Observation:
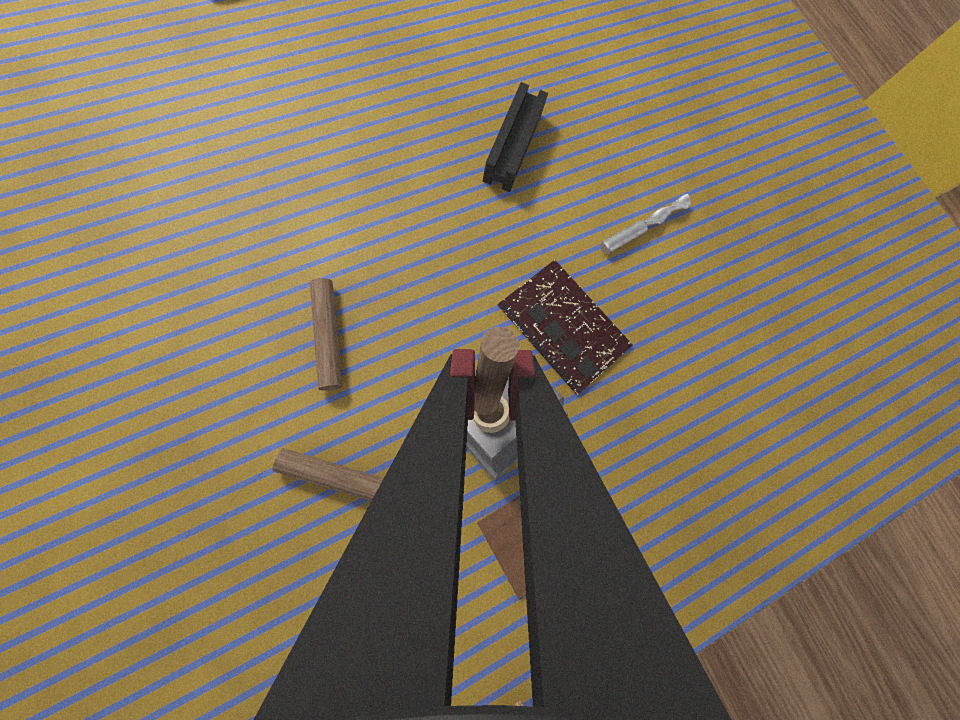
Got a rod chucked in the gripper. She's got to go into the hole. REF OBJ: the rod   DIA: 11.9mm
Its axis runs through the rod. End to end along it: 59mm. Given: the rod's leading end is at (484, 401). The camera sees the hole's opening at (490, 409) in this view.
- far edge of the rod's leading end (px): (482, 388)
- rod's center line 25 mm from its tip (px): (490, 381)
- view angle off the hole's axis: 24°
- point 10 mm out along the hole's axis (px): (488, 400)
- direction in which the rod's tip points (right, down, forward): [-0.08, 0.39, 0.92]
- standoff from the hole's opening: 21.3 mm
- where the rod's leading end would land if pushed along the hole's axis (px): (489, 420)
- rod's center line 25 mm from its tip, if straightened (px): (477, 374)
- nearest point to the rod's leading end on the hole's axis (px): (485, 390)

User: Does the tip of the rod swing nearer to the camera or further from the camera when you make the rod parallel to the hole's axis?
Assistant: nearer

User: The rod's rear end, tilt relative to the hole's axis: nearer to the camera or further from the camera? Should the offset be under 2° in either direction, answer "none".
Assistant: nearer

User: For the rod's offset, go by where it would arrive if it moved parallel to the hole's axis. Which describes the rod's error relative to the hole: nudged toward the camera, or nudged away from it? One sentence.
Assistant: It's nudged toward the camera.

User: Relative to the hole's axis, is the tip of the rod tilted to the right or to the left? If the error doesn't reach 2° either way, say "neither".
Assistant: left

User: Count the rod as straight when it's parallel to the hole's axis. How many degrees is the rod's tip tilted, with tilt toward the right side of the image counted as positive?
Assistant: -9°
